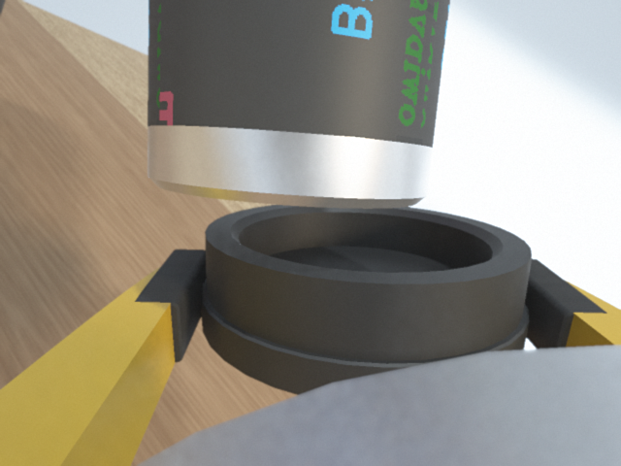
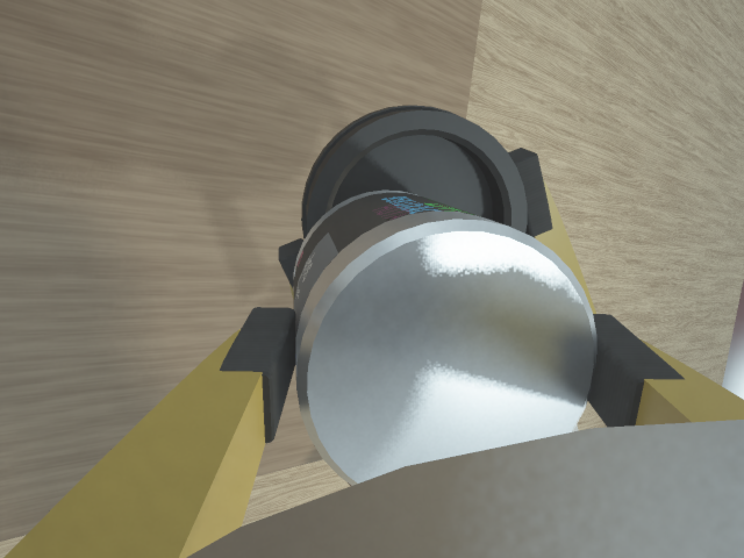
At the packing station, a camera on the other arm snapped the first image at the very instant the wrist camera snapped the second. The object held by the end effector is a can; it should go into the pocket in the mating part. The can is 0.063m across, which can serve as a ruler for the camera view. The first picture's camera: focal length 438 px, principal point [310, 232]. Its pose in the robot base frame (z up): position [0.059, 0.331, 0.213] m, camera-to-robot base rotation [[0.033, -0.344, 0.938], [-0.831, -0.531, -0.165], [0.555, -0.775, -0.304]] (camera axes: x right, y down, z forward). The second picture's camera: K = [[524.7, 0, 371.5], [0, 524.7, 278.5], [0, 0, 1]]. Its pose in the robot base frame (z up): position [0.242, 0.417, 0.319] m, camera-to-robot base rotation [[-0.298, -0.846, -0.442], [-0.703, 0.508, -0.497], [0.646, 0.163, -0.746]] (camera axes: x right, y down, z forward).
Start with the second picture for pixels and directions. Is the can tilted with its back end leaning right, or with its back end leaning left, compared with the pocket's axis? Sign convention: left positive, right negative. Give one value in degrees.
-0.7
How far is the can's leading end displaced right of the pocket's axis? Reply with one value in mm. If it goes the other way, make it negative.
-14
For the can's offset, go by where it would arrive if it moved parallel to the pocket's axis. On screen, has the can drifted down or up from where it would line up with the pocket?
Down
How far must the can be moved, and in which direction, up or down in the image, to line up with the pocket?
16 mm up
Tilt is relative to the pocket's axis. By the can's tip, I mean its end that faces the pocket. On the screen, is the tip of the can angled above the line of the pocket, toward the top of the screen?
No
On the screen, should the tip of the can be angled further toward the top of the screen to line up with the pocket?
Yes
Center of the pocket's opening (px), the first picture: [362, 229]
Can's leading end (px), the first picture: [289, 191]
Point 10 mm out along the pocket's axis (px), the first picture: [364, 191]
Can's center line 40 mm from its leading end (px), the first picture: [301, 10]
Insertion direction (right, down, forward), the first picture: [-0.03, 0.97, 0.24]
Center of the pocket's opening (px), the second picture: [419, 228]
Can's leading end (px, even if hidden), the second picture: [384, 281]
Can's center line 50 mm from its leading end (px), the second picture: [419, 328]
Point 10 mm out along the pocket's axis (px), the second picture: [426, 235]
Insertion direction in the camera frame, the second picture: [-0.14, -0.32, 0.94]
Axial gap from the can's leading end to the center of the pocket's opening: 11 mm
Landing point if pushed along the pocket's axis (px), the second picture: [380, 272]
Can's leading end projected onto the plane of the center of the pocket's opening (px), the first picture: [288, 236]
